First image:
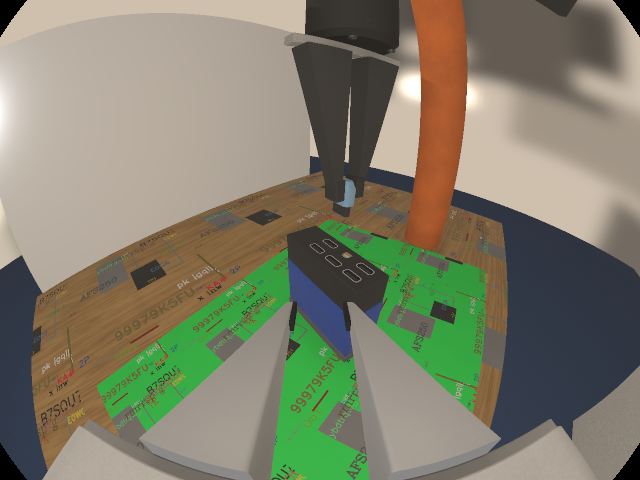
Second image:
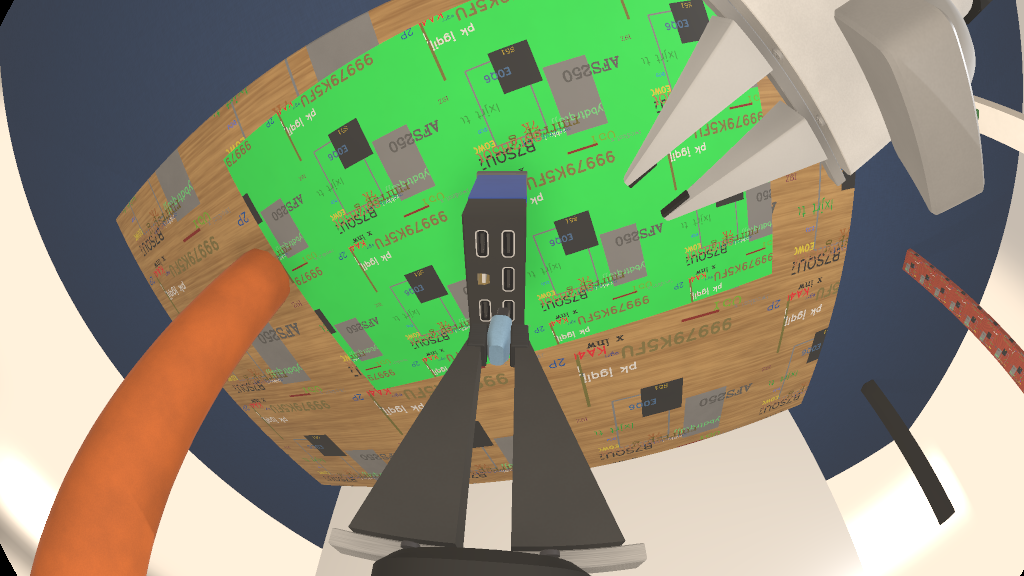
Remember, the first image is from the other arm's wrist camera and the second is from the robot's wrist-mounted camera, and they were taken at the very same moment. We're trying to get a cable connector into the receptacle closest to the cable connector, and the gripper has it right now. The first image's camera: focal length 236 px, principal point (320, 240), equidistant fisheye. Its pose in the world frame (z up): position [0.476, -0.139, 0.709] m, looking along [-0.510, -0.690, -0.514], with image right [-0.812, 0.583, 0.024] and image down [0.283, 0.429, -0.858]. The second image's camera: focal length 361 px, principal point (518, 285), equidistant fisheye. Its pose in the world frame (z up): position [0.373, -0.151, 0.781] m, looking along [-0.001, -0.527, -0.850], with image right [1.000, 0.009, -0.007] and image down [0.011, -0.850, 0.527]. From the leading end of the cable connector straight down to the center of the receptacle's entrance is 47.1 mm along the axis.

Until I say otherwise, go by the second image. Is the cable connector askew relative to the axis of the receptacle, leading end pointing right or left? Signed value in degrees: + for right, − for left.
5
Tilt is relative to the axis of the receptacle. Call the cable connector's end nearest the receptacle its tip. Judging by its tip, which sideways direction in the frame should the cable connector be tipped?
Left
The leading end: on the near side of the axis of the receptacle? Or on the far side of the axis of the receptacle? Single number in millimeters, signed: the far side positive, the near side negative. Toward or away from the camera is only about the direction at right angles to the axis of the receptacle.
-4.0
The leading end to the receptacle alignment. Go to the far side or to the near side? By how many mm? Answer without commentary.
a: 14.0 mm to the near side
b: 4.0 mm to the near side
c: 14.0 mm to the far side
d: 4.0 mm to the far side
d
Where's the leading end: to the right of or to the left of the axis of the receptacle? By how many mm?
left, 1.2 mm
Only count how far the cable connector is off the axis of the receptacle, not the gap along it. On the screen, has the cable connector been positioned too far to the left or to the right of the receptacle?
It has been positioned too far to the left.
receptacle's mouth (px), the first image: (333, 260)
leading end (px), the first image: (340, 213)
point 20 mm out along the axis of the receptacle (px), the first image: (334, 241)
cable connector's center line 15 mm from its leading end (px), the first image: (343, 194)
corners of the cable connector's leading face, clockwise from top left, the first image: (331, 210), (337, 209), (350, 216), (344, 217)
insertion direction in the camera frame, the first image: [-0.02, 0.86, 0.51]
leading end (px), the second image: (503, 319)
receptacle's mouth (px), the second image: (508, 279)
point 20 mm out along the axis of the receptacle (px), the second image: (507, 297)
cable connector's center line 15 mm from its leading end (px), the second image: (499, 338)
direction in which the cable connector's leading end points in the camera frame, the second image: [0.09, -0.53, 0.85]
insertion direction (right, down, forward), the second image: [0.01, -0.53, 0.85]
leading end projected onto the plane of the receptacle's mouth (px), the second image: (506, 273)
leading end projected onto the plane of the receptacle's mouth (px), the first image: (337, 262)
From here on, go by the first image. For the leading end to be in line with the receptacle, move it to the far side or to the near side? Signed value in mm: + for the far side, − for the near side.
2.5
